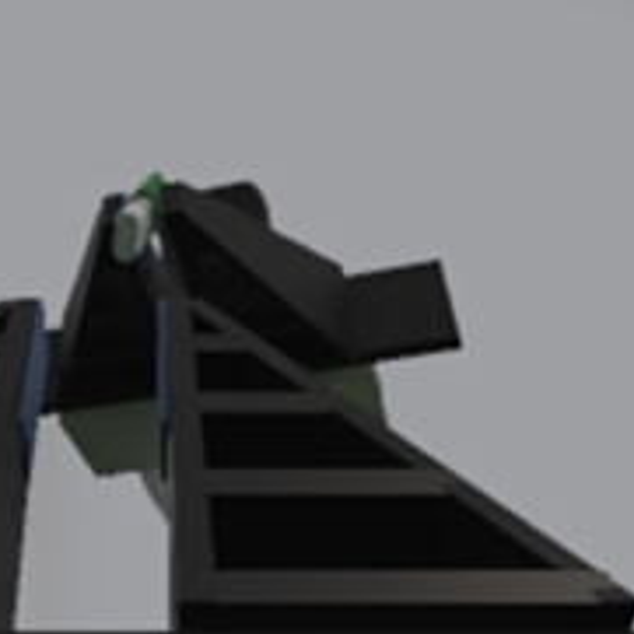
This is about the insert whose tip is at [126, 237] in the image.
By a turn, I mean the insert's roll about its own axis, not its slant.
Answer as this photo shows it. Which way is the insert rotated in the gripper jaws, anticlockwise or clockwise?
clockwise
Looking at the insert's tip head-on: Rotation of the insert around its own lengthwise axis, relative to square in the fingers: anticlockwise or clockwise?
clockwise
